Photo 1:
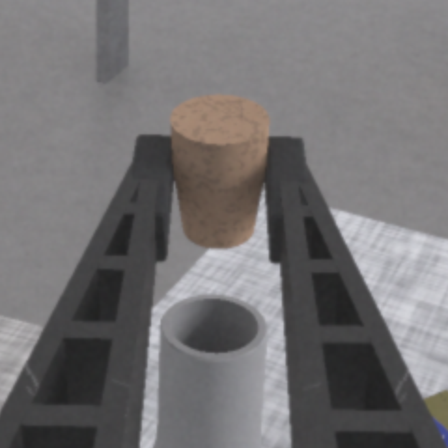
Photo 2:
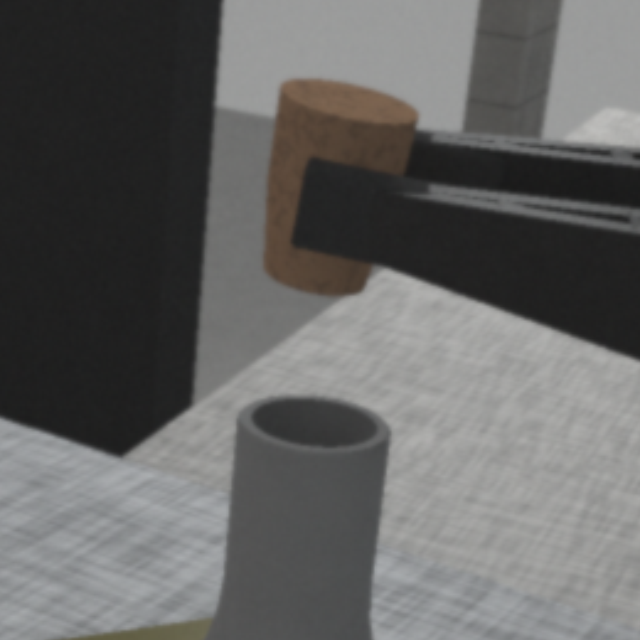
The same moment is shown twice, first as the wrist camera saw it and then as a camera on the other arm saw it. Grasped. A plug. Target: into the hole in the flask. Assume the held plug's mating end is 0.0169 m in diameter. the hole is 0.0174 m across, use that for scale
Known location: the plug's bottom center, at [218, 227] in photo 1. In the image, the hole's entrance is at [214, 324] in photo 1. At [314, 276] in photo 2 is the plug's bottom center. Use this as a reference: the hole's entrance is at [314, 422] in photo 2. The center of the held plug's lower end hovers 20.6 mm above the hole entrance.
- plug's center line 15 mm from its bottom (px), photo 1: [219, 160]
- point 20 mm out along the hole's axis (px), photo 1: [218, 235]
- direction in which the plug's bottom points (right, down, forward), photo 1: [-0.01, 0.91, 0.42]
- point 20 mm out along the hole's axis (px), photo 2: [329, 282]
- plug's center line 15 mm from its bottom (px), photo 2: [336, 167]
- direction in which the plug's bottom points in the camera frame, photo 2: [-0.21, 0.87, 0.44]
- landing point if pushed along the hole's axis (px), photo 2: [299, 420]
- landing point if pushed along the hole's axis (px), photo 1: [214, 318]
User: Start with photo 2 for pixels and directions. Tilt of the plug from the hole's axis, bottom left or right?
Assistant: left
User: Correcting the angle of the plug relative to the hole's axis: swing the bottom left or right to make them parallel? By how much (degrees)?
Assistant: 5° right
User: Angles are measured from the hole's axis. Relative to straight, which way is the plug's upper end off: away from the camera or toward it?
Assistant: Its upper end is off toward the camera.
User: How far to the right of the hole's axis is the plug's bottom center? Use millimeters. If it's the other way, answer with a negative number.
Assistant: -2
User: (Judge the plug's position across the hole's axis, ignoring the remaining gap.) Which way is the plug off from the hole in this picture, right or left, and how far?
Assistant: Left, 2 mm
